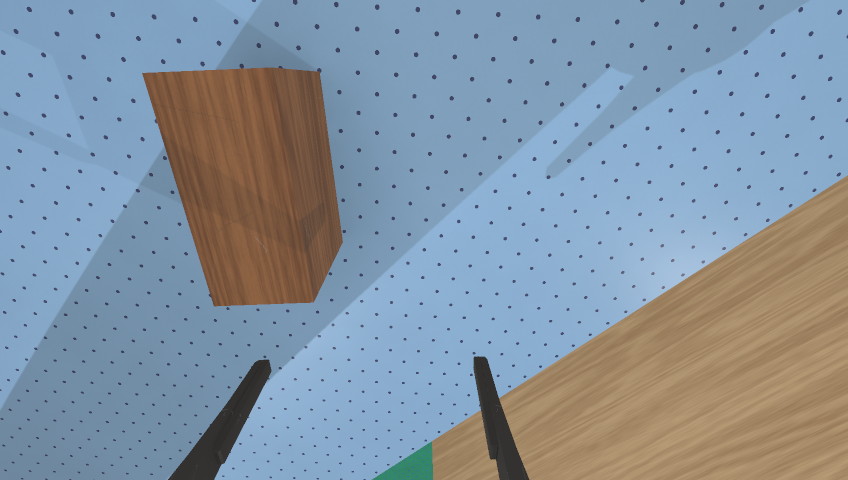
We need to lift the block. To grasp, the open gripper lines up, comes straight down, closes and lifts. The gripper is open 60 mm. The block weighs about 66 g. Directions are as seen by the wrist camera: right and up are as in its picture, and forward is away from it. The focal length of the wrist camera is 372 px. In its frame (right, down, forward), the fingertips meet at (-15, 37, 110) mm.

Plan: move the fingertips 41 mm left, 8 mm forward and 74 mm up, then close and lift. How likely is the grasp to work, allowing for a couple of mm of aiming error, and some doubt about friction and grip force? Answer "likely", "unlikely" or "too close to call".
likely

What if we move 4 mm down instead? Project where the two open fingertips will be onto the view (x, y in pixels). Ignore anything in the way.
(270, 378) and (473, 375)
